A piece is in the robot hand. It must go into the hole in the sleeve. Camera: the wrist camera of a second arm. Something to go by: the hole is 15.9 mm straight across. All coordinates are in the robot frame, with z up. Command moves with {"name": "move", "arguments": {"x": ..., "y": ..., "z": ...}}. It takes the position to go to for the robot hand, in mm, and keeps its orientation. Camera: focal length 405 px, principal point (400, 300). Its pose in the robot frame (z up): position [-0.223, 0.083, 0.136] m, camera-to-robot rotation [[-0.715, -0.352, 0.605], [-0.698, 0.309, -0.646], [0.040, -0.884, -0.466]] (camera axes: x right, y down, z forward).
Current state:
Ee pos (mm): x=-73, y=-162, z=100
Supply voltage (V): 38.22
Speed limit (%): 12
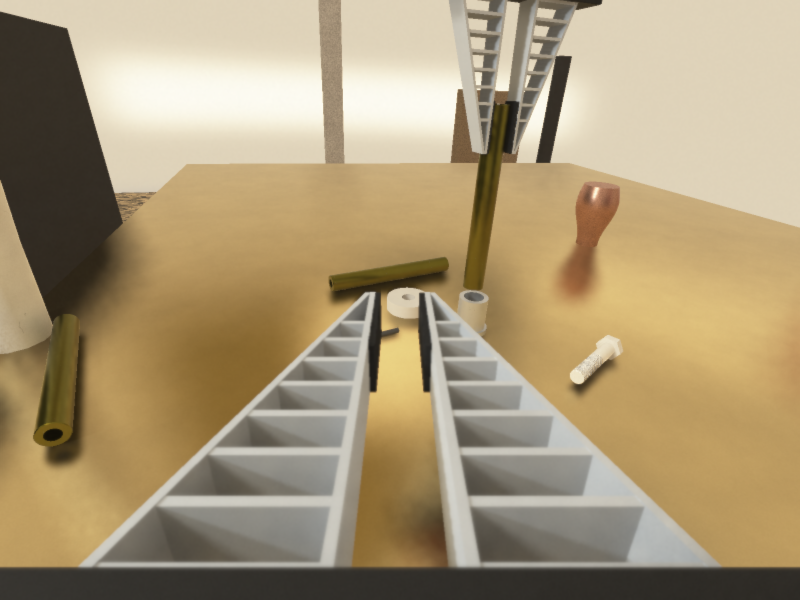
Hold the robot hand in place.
{"name": "move", "arguments": {"x": -73, "y": -162, "z": 100}}
